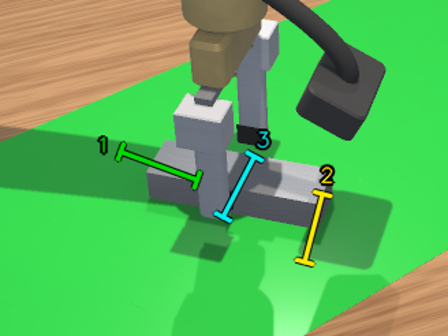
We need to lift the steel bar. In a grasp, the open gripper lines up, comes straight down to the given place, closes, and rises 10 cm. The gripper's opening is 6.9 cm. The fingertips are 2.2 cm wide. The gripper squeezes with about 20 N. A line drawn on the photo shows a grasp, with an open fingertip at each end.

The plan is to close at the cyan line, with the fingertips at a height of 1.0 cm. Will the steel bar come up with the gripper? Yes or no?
Yes
